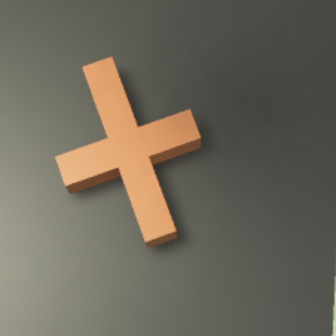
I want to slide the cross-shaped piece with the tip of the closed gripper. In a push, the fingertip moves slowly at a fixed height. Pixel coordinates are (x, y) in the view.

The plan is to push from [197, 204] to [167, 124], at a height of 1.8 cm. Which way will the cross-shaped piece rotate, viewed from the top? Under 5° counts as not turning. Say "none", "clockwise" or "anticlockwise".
anticlockwise
